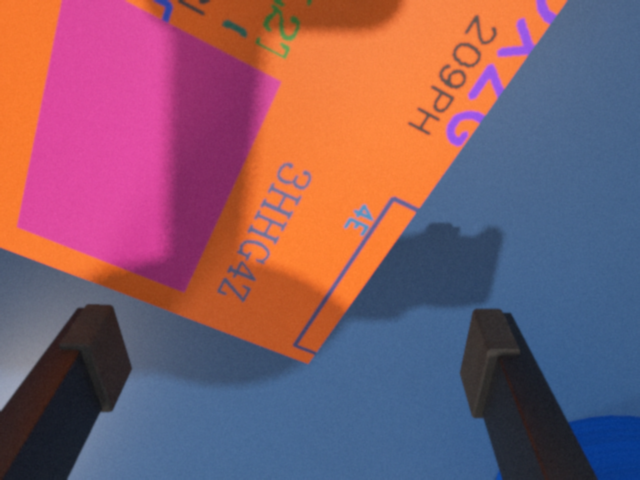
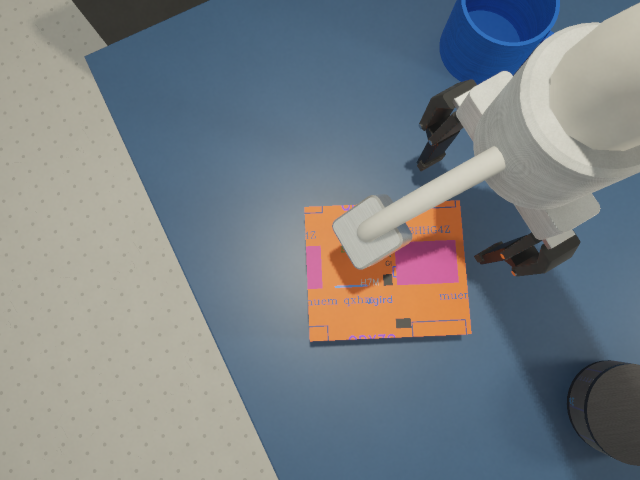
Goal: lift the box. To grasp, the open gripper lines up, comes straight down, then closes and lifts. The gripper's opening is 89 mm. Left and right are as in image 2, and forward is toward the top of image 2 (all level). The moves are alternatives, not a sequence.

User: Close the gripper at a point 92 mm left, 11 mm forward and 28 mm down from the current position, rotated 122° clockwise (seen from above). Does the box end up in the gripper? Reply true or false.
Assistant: false

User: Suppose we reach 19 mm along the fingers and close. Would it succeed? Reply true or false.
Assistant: false

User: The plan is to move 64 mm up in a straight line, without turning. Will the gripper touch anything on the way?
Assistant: No.
